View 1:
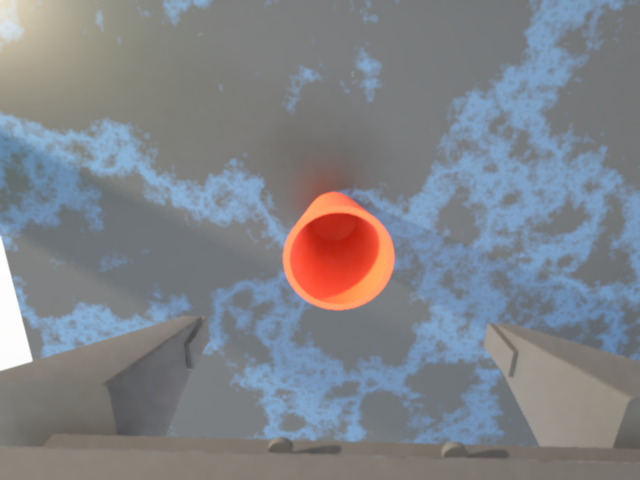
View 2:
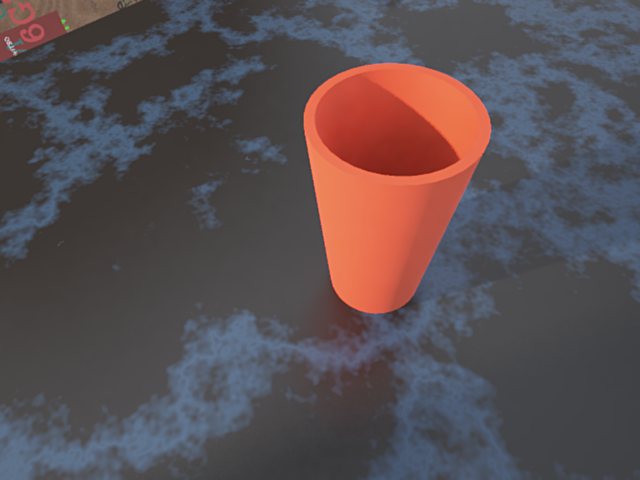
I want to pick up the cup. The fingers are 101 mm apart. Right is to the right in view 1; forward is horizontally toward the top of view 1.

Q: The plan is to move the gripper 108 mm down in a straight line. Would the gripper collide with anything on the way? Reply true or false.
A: false
